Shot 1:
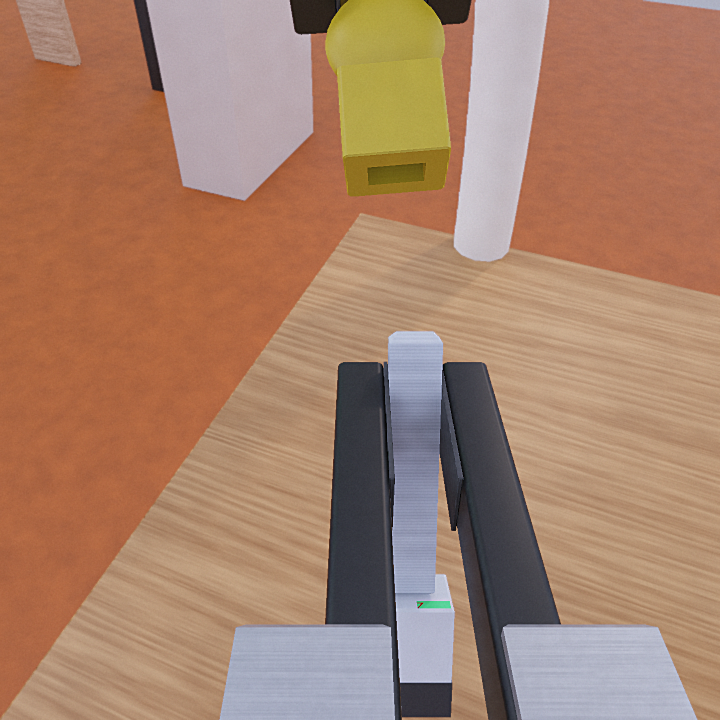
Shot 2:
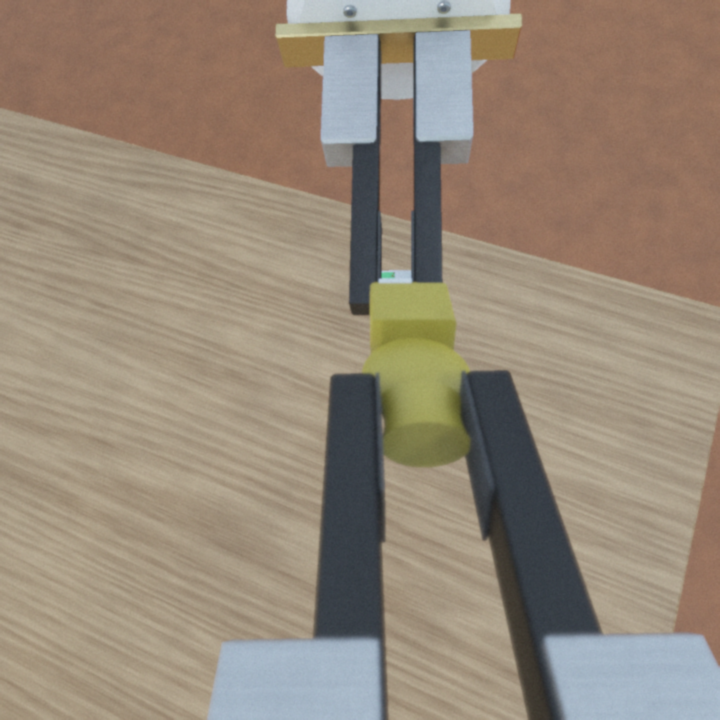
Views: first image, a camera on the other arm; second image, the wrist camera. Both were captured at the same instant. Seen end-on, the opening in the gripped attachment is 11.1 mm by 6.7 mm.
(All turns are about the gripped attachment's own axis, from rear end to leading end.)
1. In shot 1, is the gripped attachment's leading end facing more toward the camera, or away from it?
toward
